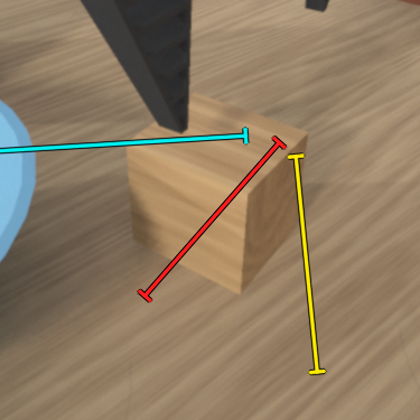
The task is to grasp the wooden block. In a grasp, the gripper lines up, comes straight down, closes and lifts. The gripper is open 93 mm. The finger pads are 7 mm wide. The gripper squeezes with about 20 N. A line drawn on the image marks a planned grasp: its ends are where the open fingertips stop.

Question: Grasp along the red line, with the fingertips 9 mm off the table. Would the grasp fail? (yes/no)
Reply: no
